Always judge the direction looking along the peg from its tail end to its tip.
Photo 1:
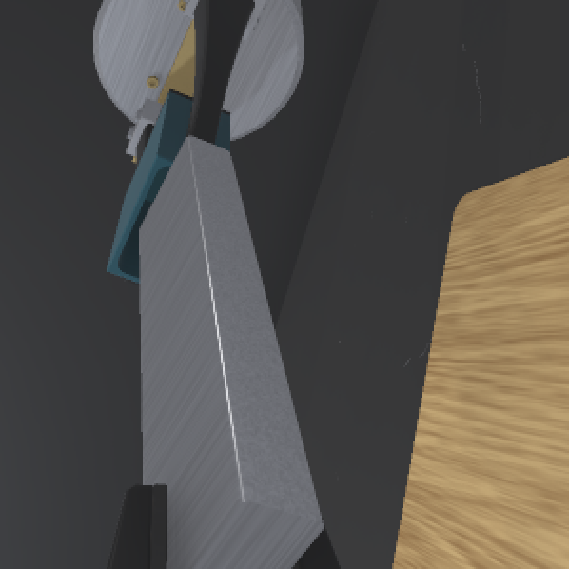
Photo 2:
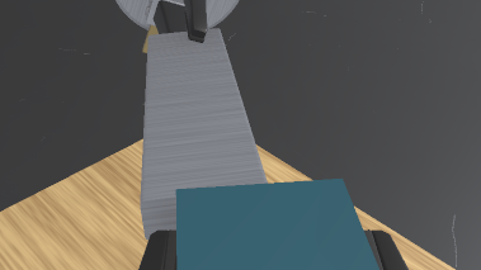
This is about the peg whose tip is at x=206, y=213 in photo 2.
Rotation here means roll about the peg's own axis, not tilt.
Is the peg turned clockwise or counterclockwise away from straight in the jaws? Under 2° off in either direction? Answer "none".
clockwise
